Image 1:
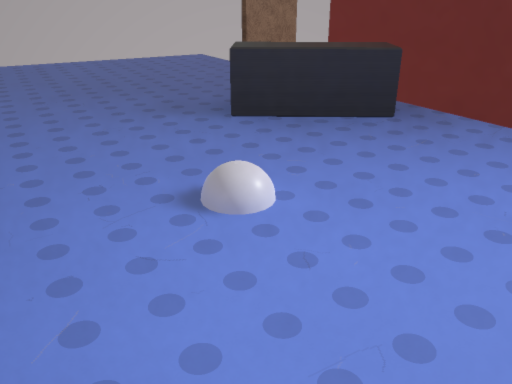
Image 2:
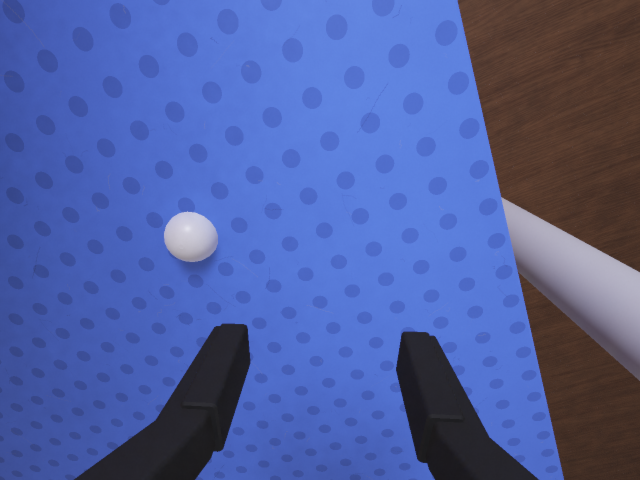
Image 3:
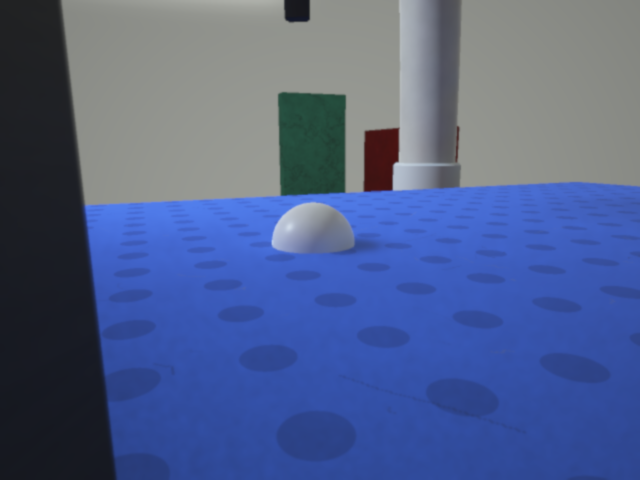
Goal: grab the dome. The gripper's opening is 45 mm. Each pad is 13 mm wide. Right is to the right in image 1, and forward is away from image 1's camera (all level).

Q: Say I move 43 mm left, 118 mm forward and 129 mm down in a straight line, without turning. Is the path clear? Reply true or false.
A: false
